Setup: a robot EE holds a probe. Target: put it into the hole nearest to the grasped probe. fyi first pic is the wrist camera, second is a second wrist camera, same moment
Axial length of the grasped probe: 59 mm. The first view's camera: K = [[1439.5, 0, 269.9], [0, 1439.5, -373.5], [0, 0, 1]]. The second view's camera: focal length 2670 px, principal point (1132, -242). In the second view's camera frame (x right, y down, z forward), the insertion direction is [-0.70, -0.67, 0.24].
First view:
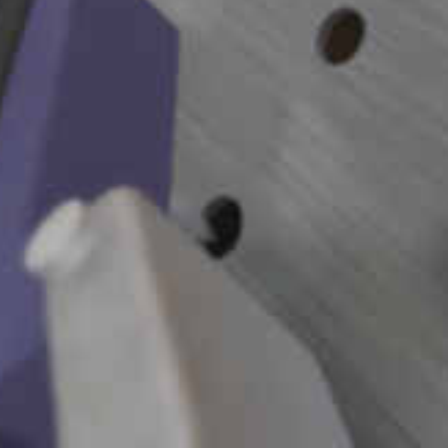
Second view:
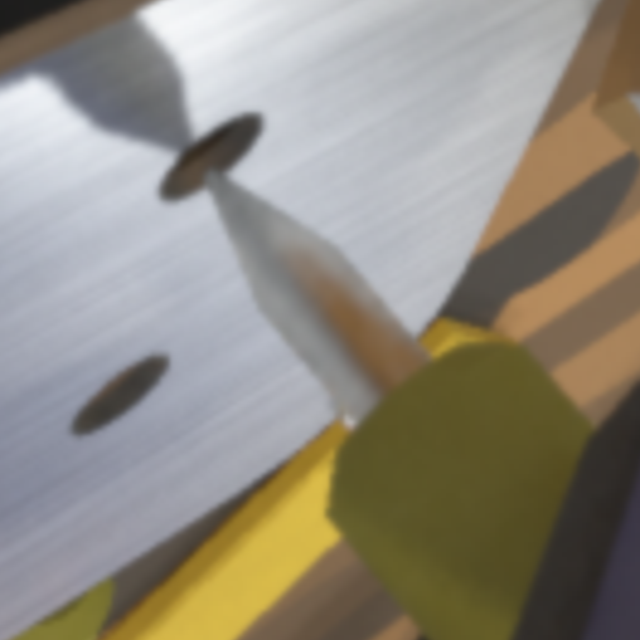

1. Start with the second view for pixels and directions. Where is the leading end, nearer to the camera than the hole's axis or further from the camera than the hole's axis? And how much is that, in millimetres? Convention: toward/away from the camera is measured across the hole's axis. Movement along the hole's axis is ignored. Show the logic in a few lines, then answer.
The second view: leading end at (209, 173), hole at (212, 157)
The first view: leading end at (214, 236), hole at (218, 227)
Let g be the gap along the axis, d the offset away from the second view's camera, and s the offset to the right in the second view
s ≈ -0.6 mm
In the second view it looks 0.6 mm out along the axis: 0.93 g + 0.36 d = 0.6
In the first view it looks 1.0 mm across the axis (down is positive): -0.96 d + 0.28 s = 1.0
Solving: g = 1.1 mm, d = -1.2 mm
=> nearer, 1.2 mm
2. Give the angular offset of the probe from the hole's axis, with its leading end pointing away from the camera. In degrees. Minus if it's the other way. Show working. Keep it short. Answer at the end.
If it were straight, the probe would be seen about 69° from end-on
It's seen about 72° from end-on
Its rear end leans 72 - 69 = 3° further from the camera, so its leading end points nearer to the camera
=> -3
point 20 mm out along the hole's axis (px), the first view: (99, 171)
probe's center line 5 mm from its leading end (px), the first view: (186, 220)
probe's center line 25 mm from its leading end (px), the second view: (500, 516)
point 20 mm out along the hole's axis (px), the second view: (439, 421)
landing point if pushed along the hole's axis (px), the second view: (196, 158)
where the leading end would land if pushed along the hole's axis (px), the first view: (220, 239)
